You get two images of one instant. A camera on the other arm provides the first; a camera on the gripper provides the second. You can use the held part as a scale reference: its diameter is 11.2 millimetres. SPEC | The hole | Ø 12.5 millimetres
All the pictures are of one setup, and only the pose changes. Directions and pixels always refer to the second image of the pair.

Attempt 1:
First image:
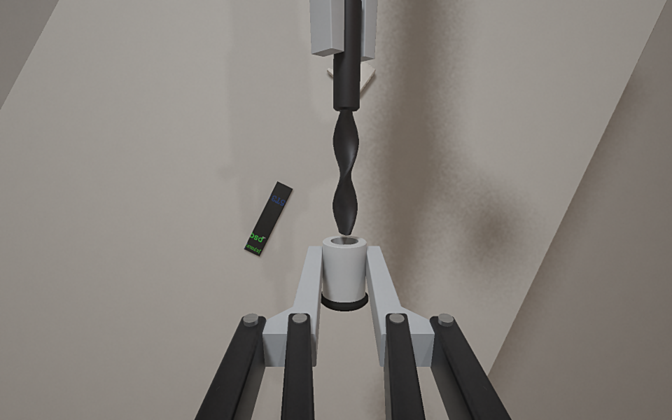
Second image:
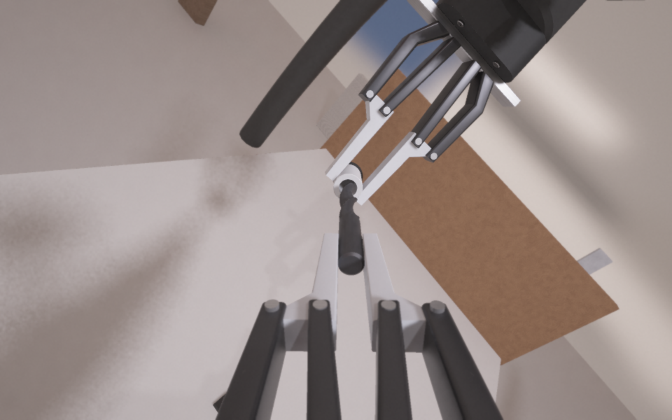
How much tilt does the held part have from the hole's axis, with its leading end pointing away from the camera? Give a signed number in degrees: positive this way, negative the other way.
0
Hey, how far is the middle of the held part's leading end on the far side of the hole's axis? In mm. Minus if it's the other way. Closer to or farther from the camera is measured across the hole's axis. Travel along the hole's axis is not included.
0
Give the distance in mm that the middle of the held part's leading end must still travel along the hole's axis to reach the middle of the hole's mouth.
4 mm

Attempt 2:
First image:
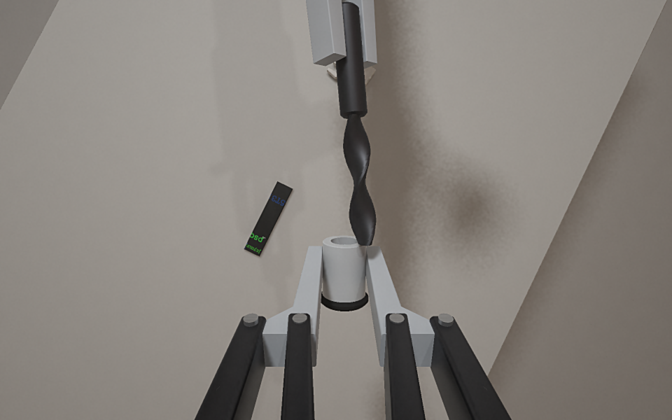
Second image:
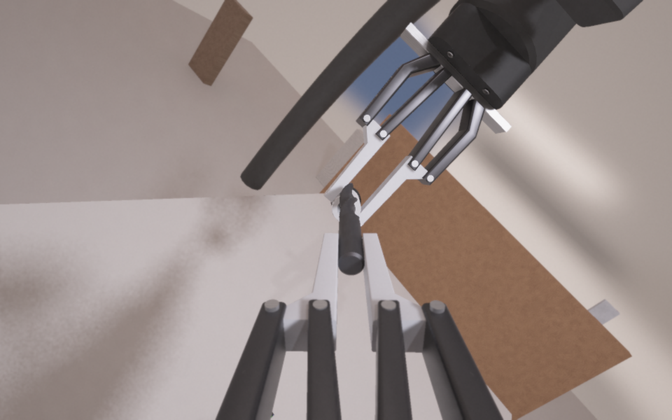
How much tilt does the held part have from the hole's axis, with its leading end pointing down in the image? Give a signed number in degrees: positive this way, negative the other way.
-9
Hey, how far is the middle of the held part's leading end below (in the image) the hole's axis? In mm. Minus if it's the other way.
-13
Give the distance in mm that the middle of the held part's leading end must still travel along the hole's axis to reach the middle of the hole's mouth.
2 mm

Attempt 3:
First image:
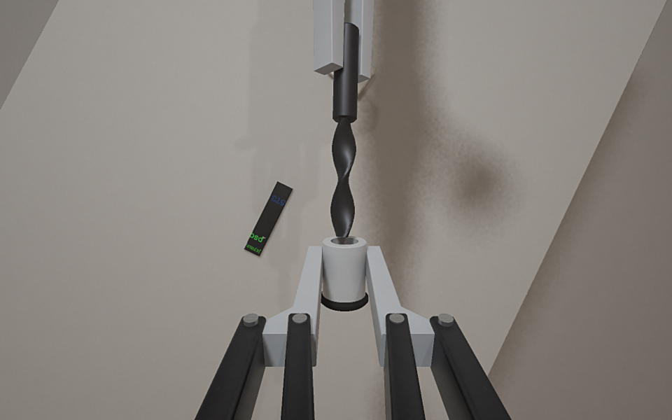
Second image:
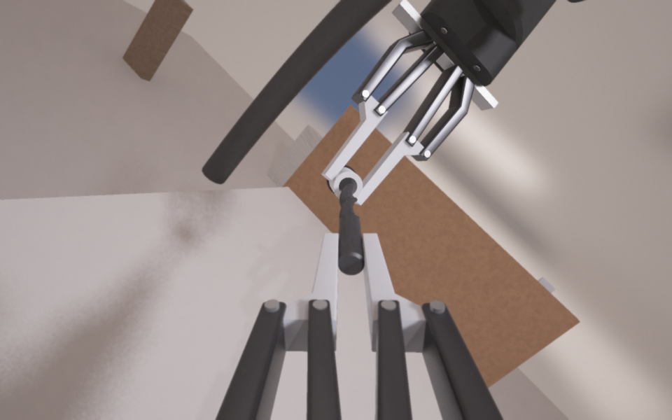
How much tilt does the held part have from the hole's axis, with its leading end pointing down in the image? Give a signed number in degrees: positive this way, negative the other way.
-8
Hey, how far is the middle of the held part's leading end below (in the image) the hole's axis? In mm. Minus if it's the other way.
2
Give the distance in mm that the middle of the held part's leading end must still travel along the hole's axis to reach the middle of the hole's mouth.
2 mm

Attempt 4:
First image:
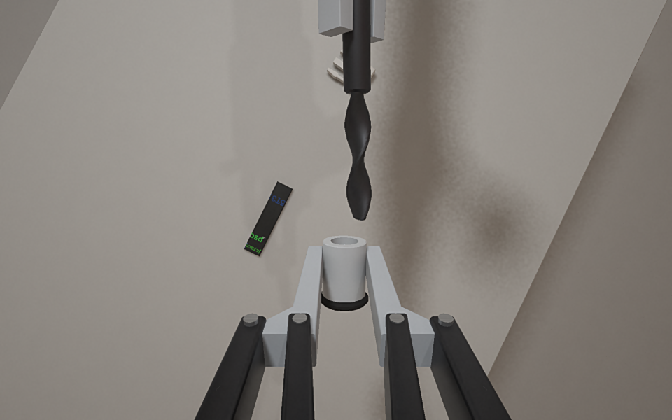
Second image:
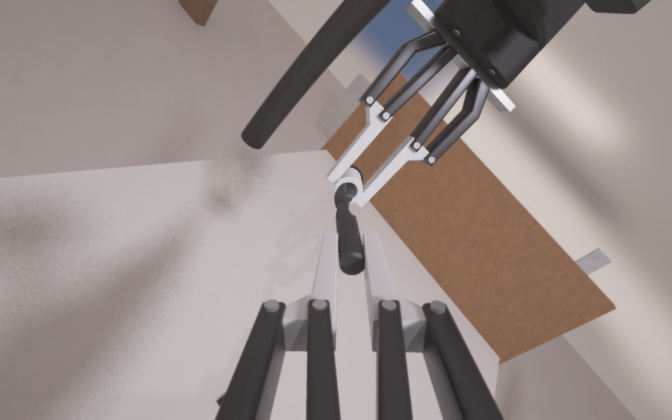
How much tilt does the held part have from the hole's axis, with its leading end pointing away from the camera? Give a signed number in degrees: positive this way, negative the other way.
0
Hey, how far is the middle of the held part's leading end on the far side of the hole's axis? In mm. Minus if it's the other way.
-4
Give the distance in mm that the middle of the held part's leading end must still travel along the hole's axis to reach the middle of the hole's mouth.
11 mm
